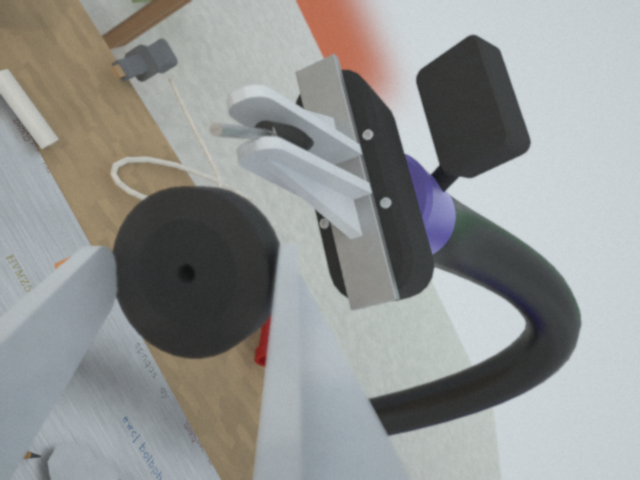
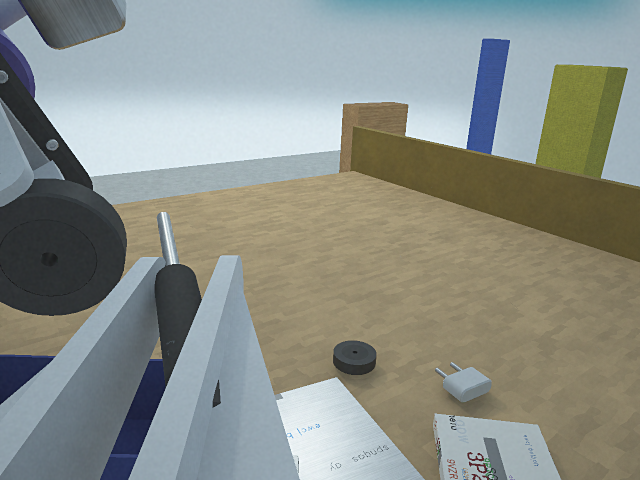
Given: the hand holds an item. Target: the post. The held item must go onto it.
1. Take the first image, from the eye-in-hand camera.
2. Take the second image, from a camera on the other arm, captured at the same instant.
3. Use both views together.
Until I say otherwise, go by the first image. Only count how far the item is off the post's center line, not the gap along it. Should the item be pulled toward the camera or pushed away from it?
pulled

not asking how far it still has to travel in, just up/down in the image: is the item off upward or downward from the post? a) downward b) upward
a

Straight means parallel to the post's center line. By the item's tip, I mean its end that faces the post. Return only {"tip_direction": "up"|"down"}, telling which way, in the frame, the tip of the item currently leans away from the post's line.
{"tip_direction": "down"}

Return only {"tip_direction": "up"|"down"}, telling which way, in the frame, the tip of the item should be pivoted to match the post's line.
{"tip_direction": "up"}
